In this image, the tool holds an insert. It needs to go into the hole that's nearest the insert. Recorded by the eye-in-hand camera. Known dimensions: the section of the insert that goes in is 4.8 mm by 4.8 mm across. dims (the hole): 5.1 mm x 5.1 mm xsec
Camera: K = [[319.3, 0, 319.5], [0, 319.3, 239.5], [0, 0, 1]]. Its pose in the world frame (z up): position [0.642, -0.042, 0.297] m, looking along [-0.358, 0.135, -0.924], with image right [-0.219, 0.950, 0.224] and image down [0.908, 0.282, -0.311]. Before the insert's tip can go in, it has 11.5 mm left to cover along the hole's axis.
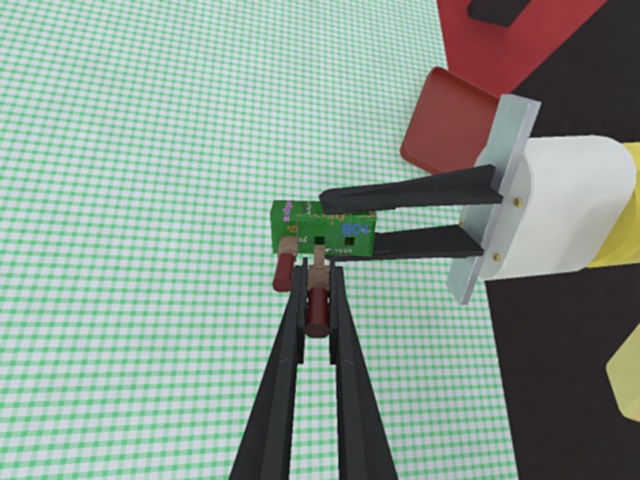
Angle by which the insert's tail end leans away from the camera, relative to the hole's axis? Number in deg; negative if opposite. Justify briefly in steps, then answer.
If it were straight, the insert would be seen about 35° from end-on
It's seen about 35° from end-on
Its tail end leans 35 - 35 = 0°
Final answer: 0

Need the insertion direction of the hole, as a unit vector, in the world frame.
[-0.80, -0.03, -0.60]

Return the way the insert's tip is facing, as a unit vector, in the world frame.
[-0.80, -0.03, -0.60]

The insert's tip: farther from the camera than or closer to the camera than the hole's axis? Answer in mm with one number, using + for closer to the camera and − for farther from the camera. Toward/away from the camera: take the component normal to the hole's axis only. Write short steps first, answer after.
Tip at [319, 249], hole at [319, 240]
Gap along the axis ≈ 11.5 mm
Pushed straight in, it lands at [319, 236]
Its miss has a component of 4.3 px closer to the camera
Scale that way ≈ 1.66 px/mm
Offset = 4.3 / 1.66 = 2.6 mm
Final answer: 2.6

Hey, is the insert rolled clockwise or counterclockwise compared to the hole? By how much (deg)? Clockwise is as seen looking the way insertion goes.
Hard to tell from this view: probably between 10° clockwise and 19° counterclockwise. A closer look or another angle would help.
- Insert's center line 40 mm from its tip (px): [317, 312]
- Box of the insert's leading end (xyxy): [314, 245, 324, 253]
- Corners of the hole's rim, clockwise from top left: [314, 236], [324, 236], [324, 244], [314, 244]
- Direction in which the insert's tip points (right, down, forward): [0.01, -0.55, 0.83]
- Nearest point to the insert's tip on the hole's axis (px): [319, 254]
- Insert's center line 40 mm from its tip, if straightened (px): [317, 312]
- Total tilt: 0°
